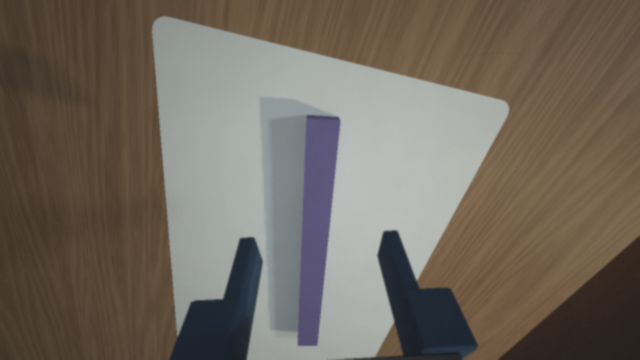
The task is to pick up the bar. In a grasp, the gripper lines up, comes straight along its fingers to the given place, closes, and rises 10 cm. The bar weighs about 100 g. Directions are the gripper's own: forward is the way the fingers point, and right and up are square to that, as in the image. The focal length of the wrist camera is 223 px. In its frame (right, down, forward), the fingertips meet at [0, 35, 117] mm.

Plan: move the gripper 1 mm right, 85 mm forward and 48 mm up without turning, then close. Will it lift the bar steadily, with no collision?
No.

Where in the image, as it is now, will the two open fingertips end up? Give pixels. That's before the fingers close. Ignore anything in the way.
[267, 98] and [360, 94]

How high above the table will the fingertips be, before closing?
20 mm
